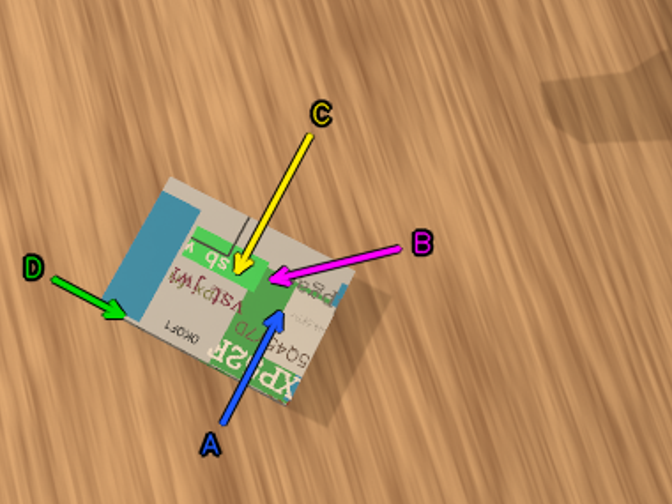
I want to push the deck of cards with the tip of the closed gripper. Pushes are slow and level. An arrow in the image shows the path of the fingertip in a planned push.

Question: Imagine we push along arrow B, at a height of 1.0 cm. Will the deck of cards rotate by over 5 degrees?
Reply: Yes
